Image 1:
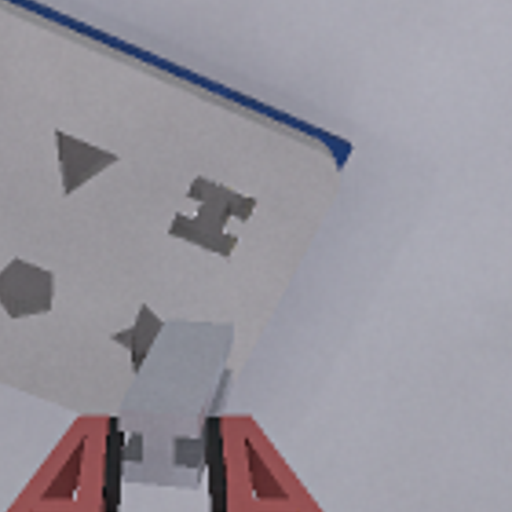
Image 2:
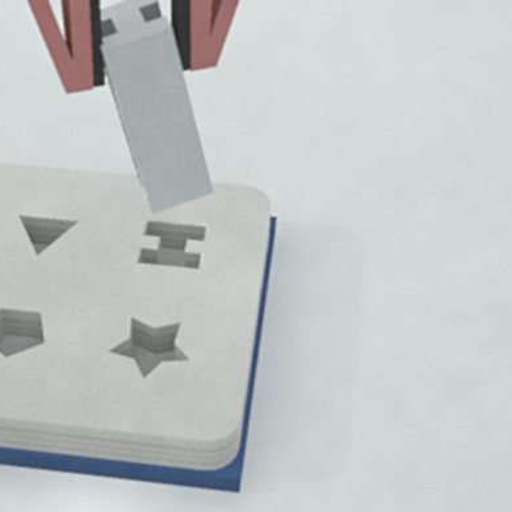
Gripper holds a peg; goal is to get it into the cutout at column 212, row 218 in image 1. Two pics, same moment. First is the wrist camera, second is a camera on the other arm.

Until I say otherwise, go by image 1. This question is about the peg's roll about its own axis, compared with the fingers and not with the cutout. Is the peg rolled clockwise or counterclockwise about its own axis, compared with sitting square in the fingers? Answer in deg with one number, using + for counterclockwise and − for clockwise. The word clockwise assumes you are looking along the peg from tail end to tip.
-0.4

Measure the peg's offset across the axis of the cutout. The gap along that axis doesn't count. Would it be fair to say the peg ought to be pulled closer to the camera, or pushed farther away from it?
pulled

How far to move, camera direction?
12.8 mm toward the camera.

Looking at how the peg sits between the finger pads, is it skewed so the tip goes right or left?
Right

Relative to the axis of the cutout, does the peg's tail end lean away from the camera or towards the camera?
Towards

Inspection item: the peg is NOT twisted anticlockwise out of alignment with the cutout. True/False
False

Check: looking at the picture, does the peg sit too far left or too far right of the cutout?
Too far left

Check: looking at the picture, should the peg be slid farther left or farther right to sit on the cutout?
Farther right

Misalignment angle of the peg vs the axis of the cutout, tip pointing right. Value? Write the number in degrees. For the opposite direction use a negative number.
10.7

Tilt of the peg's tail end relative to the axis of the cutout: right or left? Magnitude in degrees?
10.7 degrees left
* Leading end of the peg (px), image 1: (199, 353)
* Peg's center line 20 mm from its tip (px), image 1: (176, 406)
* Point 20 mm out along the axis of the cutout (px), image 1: (217, 260)
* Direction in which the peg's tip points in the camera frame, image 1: [0.21, -0.34, 0.92]
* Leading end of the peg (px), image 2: (174, 184)
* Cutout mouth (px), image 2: (172, 243)
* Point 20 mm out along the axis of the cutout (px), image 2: (171, 165)
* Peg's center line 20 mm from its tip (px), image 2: (148, 91)
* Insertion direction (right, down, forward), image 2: [0.01, 0.63, 0.77]
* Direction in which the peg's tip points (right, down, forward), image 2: [0.21, 0.63, 0.75]
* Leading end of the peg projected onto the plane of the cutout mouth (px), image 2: (175, 292)
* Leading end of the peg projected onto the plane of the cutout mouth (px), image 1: (194, 285)

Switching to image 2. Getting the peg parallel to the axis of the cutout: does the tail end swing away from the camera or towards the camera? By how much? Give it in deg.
1.0 degrees towards
